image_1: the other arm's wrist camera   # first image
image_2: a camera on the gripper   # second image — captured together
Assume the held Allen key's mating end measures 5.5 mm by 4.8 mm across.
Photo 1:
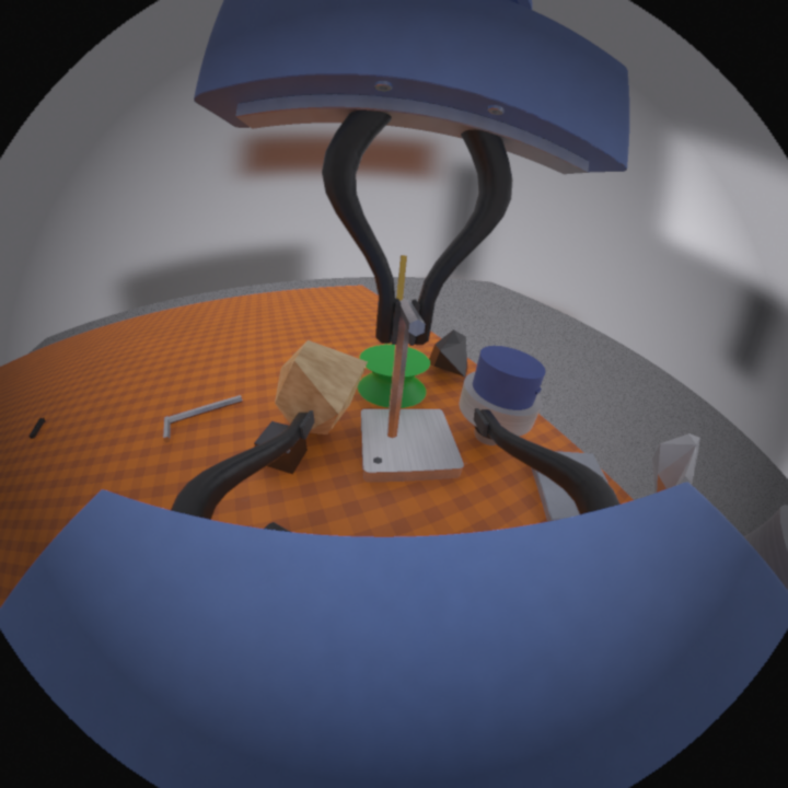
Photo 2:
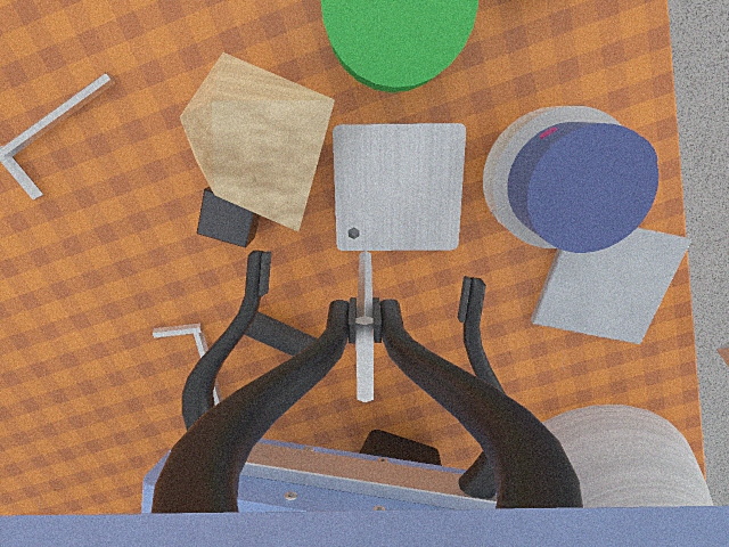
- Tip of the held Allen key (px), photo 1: (391, 435)
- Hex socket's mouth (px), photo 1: (377, 460)
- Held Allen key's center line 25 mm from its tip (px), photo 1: (396, 392)
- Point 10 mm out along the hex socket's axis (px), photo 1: (378, 447)
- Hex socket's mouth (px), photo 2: (353, 233)
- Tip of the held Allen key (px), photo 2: (365, 256)
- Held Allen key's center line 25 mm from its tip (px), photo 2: (365, 278)
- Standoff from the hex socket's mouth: 22.1 mm
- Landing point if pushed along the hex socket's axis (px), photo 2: (365, 241)
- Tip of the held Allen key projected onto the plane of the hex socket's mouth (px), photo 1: (388, 465)

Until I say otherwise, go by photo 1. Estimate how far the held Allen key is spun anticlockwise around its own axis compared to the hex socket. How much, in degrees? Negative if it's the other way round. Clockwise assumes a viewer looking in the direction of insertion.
0

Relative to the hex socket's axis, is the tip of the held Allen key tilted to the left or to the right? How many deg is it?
0 degrees

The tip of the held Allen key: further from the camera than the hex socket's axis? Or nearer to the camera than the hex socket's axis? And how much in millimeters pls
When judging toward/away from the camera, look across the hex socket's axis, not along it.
Nearer, 3.0 mm

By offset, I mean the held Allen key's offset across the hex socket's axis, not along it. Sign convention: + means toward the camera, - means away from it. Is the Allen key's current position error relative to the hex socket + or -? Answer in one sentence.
The error is +.

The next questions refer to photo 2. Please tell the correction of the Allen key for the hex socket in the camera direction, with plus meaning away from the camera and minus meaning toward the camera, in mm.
-3.5 mm

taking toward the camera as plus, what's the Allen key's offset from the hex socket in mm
-3.5 mm
